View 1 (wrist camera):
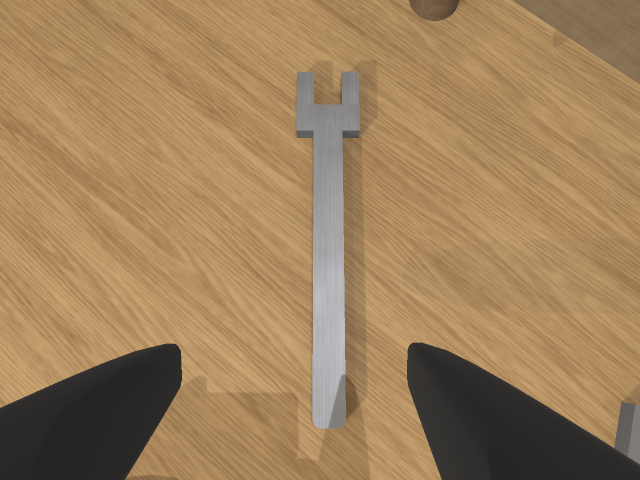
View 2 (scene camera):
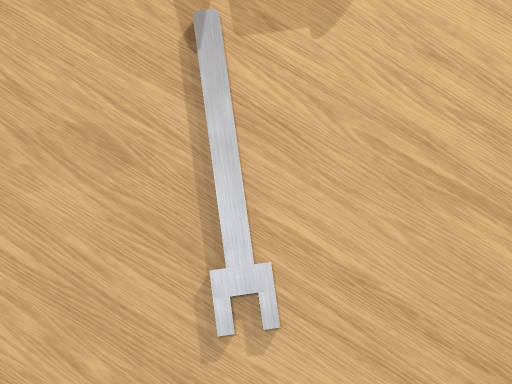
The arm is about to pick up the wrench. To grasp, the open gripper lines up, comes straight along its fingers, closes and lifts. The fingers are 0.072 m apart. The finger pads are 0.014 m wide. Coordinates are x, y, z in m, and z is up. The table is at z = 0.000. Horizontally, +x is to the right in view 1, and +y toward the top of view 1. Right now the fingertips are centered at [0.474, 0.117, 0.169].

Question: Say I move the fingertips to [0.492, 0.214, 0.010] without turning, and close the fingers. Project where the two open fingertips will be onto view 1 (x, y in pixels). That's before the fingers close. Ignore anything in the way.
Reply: [284, 217] and [389, 217]

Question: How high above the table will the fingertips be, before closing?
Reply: 0.010 m

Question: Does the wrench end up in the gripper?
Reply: Yes.
